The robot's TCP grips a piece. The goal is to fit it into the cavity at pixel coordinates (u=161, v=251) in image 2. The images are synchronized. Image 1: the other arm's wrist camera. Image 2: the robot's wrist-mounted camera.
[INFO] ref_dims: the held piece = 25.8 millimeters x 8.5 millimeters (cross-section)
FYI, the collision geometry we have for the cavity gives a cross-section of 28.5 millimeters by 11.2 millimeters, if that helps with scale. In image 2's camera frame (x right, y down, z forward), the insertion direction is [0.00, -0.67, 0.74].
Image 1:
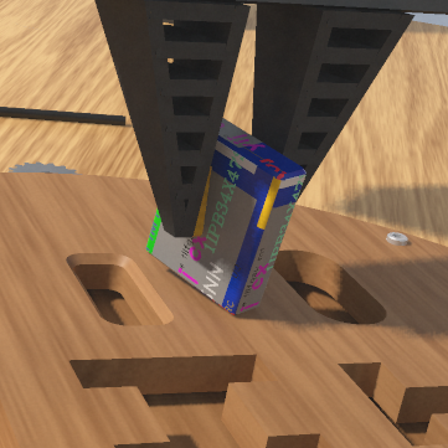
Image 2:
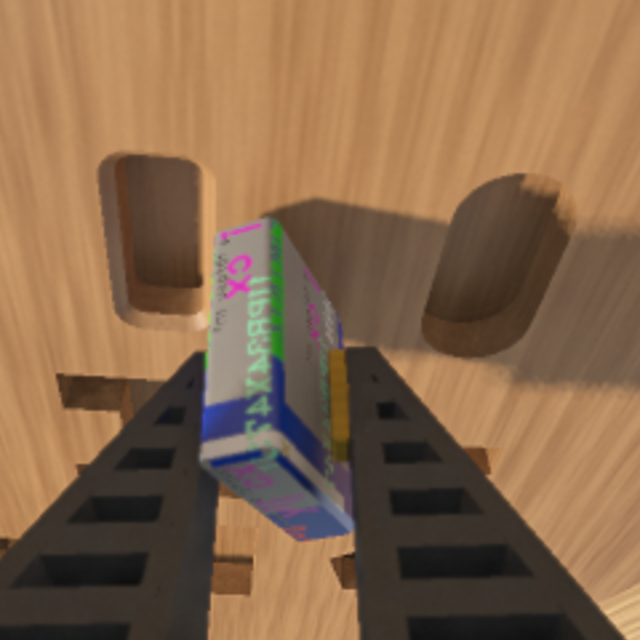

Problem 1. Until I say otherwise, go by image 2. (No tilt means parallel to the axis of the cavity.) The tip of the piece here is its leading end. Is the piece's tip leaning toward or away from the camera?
It's leaning toward the camera.

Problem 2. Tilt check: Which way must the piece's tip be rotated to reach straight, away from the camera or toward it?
The tip must be rotated 7.8° away from the camera.

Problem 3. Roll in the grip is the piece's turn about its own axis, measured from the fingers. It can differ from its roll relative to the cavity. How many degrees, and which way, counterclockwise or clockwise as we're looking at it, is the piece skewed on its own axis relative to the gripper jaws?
19.8 degrees counterclockwise

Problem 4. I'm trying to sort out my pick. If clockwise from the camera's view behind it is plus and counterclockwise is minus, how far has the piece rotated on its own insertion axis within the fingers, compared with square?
-19.8°

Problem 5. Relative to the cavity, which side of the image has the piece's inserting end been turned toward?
Left

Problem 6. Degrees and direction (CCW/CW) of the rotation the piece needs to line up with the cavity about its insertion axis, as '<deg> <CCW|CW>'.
27.1 CW
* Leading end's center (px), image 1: (200, 279)
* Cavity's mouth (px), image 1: (117, 287)
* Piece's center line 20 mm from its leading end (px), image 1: (228, 192)
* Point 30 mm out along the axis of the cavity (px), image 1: (140, 142)
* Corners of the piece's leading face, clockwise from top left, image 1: (147, 252), (170, 245), (255, 307), (232, 315)
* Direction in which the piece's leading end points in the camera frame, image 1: [-0.22, 0.81, 0.54]
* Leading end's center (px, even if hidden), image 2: (283, 279)
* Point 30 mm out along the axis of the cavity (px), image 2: (115, 443)
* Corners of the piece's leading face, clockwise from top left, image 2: (219, 231), (270, 216), (337, 319), (293, 330)
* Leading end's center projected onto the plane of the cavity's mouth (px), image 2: (283, 267)
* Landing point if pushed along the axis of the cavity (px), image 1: (198, 289)
